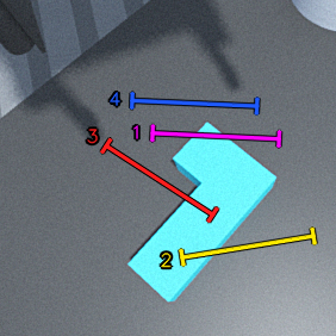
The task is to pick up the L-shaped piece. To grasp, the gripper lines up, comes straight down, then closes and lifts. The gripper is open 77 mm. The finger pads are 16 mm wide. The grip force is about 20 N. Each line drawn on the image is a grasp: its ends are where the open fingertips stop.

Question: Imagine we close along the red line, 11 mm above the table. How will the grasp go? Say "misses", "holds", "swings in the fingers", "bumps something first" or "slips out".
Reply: bumps something first
